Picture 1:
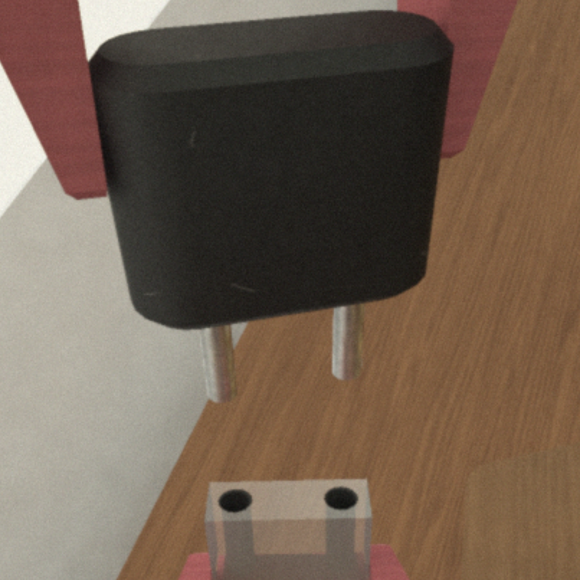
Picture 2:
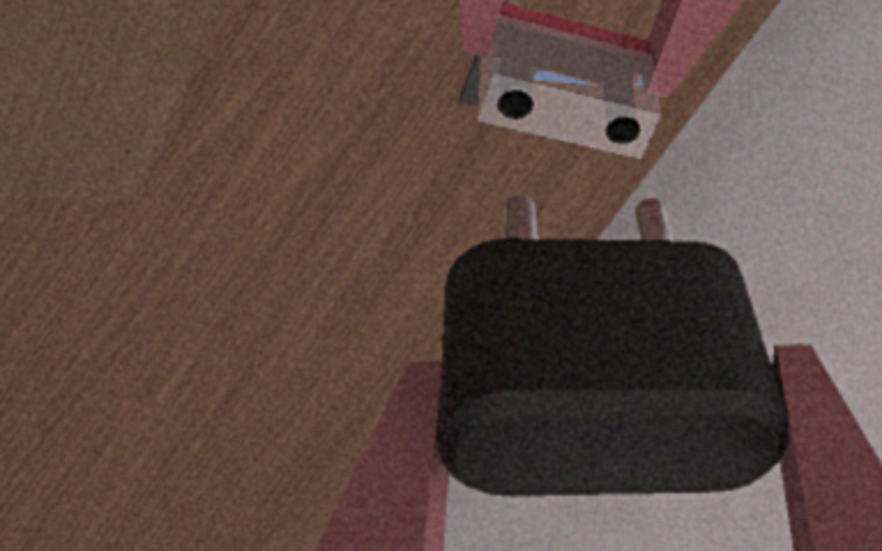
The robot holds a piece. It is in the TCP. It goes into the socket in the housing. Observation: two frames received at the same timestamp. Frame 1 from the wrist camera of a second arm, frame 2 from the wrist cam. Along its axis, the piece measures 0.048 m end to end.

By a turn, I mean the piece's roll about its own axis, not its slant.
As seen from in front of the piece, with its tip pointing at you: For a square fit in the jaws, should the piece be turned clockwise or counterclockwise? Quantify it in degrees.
Clockwise, 7.2 degrees
